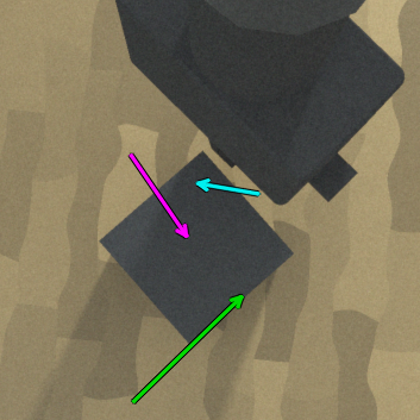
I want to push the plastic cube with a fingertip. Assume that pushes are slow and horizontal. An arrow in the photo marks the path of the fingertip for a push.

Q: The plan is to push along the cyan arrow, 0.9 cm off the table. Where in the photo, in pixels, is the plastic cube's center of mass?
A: (196, 252)

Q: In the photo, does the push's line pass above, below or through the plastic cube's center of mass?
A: Above it

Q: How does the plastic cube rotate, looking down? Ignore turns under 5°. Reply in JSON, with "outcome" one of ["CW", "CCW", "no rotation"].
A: {"outcome": "CCW"}
